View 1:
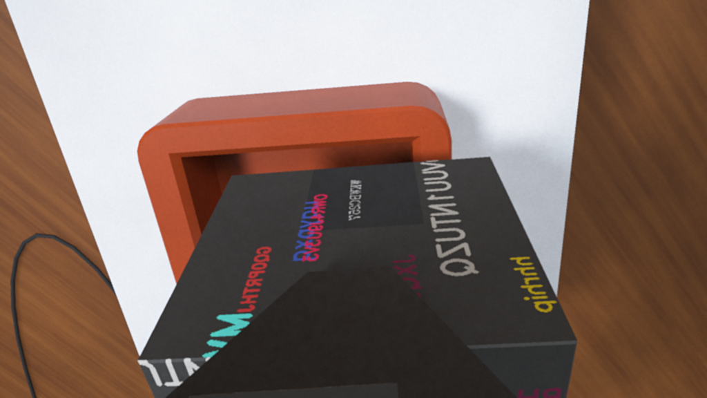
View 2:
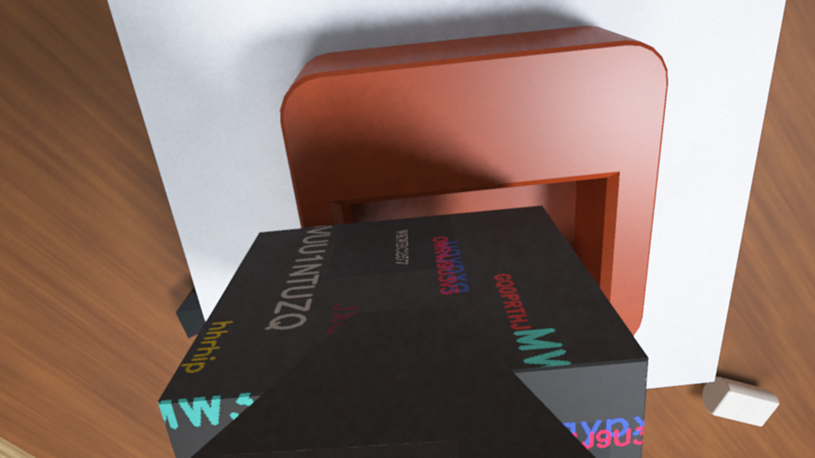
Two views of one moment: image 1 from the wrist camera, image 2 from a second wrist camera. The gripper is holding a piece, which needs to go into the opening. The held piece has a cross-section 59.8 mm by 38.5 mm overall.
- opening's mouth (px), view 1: (303, 220)
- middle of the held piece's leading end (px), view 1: (365, 233)
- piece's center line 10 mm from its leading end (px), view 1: (365, 258)
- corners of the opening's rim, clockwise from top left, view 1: (177, 160), (412, 144), (418, 275), (211, 283)
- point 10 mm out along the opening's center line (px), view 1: (297, 239)
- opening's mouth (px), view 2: (478, 270)
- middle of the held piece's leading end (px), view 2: (408, 298)
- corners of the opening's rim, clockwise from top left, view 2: (340, 208), (610, 180), (600, 324), (362, 349)
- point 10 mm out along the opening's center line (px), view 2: (485, 293)
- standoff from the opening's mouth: 8.9 mm
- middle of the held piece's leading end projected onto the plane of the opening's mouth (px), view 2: (406, 277)
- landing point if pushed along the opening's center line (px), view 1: (366, 216)
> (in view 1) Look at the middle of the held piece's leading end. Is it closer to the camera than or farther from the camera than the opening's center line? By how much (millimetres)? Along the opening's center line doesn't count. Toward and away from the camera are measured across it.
closer, 4.7 mm
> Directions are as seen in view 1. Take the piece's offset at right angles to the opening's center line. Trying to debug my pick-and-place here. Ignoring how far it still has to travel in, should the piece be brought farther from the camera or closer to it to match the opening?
Farther
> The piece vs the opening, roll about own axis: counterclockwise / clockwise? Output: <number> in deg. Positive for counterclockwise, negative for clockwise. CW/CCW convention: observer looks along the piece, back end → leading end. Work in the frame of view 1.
0
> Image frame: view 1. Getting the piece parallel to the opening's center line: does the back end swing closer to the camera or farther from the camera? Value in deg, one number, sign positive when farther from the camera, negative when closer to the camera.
-4
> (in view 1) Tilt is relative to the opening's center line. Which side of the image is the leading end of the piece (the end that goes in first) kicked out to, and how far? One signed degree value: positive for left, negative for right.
2°
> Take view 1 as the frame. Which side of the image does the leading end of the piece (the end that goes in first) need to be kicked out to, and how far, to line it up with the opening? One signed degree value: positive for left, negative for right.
-2°
